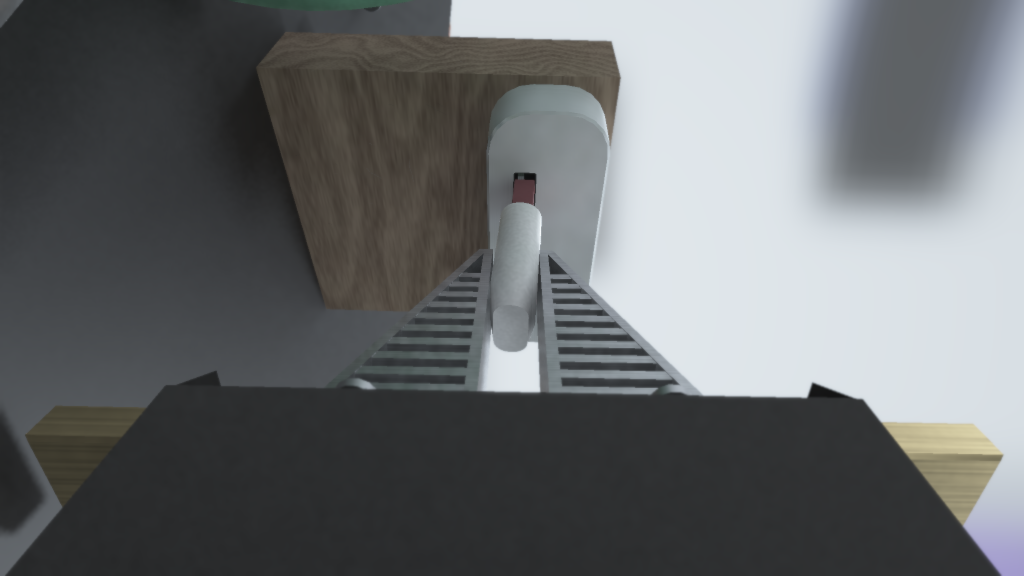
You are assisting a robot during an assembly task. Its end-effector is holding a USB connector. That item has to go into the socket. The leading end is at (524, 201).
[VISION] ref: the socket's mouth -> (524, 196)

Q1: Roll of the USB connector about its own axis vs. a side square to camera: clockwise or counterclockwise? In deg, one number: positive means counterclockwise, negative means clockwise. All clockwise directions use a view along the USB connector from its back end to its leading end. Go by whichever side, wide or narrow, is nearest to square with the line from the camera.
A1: +4
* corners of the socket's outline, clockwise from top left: (513, 172), (536, 172), (534, 218), (512, 218)
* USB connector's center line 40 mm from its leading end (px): (510, 328)
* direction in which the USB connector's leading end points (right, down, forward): [0.08, -0.68, 0.73]
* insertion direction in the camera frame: [0.03, -0.69, 0.72]
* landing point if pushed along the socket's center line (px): (524, 197)
